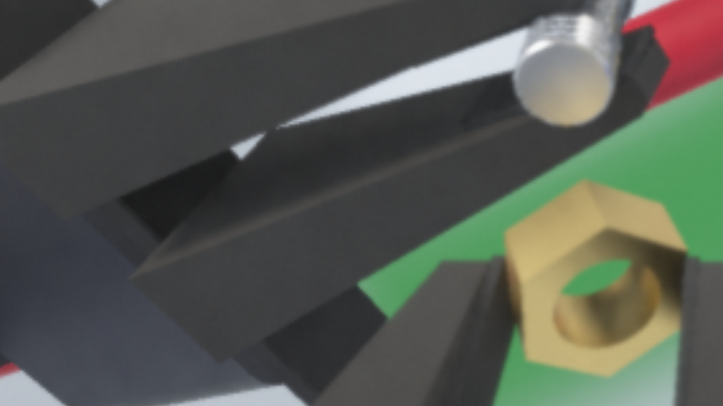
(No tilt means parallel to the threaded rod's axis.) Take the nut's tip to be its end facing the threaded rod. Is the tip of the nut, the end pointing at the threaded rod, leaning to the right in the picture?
No

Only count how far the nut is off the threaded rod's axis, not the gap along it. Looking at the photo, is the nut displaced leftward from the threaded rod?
No

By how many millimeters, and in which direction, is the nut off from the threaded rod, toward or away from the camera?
18.9 mm away from the camera

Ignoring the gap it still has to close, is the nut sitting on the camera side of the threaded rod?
No
